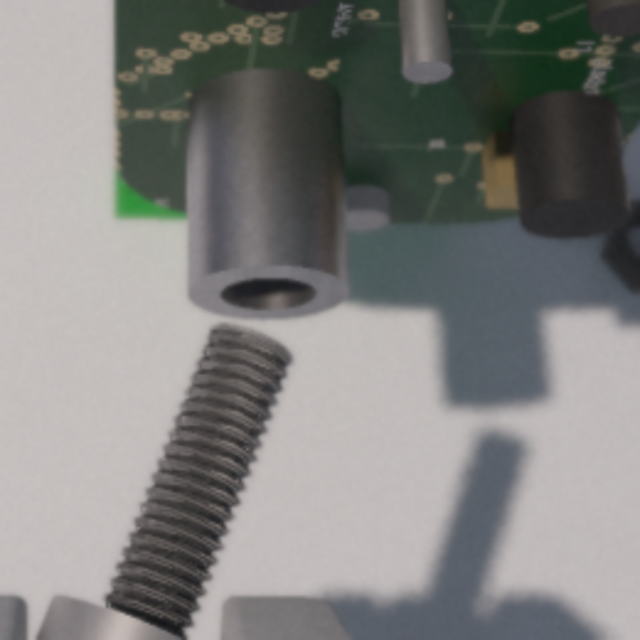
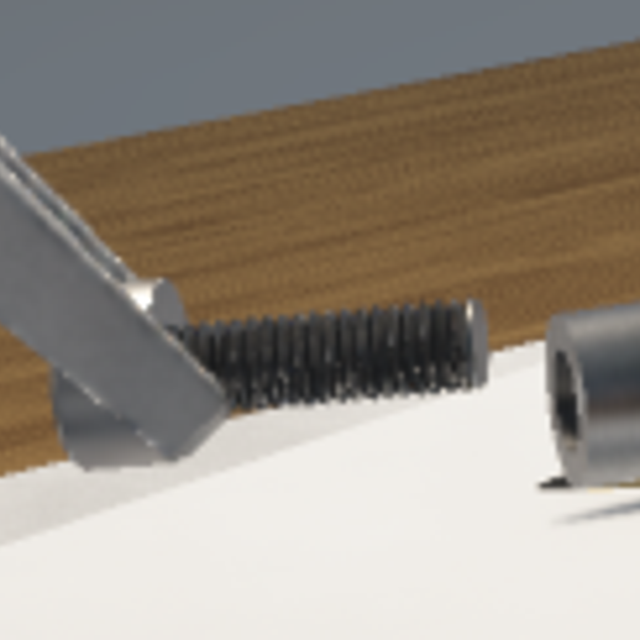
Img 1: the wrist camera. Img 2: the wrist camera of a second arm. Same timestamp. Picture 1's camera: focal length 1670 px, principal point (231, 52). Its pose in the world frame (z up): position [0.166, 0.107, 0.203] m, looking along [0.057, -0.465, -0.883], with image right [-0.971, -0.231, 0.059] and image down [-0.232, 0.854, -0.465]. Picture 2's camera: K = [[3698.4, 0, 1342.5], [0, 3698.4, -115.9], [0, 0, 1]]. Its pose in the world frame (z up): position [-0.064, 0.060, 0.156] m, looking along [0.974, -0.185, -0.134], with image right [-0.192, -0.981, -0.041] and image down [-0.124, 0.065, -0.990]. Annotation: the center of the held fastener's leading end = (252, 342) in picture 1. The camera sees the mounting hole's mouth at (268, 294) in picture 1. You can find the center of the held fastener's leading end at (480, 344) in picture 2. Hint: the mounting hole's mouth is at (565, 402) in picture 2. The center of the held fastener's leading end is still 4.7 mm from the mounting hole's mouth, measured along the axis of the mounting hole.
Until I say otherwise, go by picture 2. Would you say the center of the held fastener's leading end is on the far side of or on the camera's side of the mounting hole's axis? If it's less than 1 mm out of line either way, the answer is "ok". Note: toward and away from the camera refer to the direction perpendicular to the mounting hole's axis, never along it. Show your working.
Picture 2: leading end at (480, 344), mounting hole at (565, 402)
Picture 1: leading end at (252, 342), mounting hole at (268, 294)
Let g be the gap along the axis, d the offset away from picture 2's camera, and s the offset downward in picture 2
s ≈ -4.3 mm
In picture 2 it looks 4.7 mm out along the axis: 0.98 g + 0.2 d = 4.7
In picture 1 it looks -1.1 mm across the axis (right is positive): -0.99 d + 0.17 s = -1.1
Solving: g = 4.7 mm, d = 0.4 mm
So: ok
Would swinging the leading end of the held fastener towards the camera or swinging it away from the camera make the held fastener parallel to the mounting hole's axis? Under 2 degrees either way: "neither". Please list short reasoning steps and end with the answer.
If it were straight, the held fastener would be seen about 79° from end-on
It's seen about 100° from end-on
Its back end leans 100 - 79 = 21° away from the camera, so its leading end points towards the camera
So: away
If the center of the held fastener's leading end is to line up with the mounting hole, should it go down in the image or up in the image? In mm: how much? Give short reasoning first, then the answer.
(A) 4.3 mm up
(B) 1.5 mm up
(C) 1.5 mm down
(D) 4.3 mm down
Leading end at (480, 344), mounting hole at (565, 402)
Gap along the axis ≈ 4.7 mm
Pushed straight in, it lands at (556, 333)
Its miss has a component of 69.3 px up in the image
Scale that way ≈ 16.08 px/mm
Offset = 69.3 / 16.08 = 4.3 mm
So: D
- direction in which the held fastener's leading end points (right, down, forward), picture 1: [0.35, -0.83, 0.43]
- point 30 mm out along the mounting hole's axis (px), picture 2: (61, 478)
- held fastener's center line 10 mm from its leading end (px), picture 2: (318, 358)
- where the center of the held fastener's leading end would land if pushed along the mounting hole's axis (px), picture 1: (251, 273)
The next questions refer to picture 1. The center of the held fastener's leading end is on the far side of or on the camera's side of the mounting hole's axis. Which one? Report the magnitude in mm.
4.2 mm to the camera's side
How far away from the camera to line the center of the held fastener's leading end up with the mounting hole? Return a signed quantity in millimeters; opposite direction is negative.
+4.2
